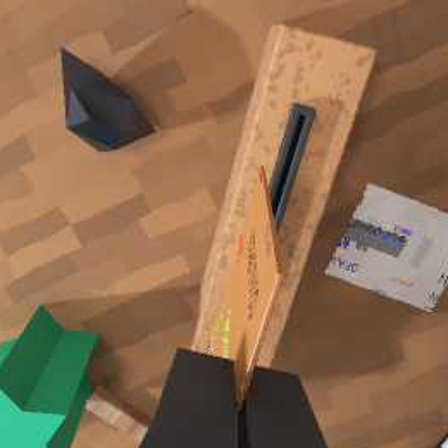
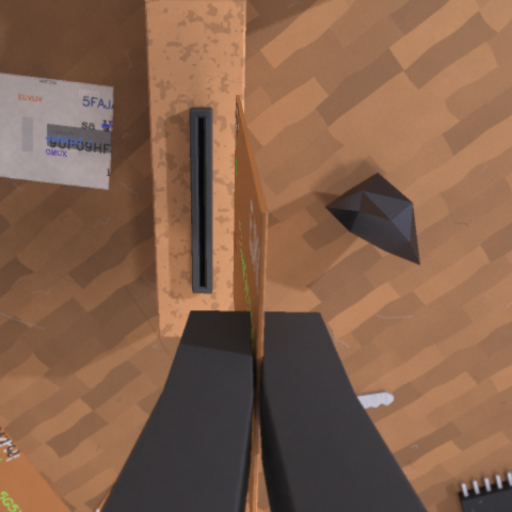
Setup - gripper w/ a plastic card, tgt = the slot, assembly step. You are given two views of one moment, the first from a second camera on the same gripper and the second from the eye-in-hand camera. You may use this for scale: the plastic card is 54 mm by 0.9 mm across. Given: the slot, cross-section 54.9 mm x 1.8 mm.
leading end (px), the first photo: (234, 262)
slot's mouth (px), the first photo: (275, 206)
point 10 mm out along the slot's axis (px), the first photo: (278, 214)
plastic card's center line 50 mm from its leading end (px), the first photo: (231, 339)
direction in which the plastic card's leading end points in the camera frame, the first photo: [0.08, -0.40, 0.91]
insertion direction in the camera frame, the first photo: [0.04, -0.42, 0.91]
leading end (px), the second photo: (235, 199)
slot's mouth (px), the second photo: (201, 207)
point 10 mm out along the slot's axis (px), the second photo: (199, 218)
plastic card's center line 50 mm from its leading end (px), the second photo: (245, 281)
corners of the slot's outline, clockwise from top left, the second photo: (197, 120), (203, 120), (204, 286), (199, 286)
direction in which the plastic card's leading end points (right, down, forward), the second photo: [-0.01, -0.43, 0.90]
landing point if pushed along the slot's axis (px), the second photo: (236, 171)
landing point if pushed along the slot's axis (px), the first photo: (232, 233)
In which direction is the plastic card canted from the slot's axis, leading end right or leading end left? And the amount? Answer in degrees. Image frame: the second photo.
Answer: left, 3°
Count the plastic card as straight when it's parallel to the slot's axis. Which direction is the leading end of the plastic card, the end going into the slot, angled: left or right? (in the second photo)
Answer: left
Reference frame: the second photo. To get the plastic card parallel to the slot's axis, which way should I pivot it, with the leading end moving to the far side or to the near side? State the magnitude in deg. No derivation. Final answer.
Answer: 0°
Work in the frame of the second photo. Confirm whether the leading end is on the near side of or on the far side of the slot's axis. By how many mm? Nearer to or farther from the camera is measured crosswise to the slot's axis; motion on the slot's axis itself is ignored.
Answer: near side, 12.6 mm
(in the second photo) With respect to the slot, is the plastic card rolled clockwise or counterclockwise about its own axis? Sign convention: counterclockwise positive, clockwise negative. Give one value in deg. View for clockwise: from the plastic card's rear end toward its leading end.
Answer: 0
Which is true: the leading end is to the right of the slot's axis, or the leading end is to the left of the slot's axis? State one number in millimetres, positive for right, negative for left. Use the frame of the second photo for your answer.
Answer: 9.5
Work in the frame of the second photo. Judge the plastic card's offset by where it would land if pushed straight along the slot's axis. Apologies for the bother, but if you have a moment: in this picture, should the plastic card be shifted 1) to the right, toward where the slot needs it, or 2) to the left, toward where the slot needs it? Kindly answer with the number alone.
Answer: 2
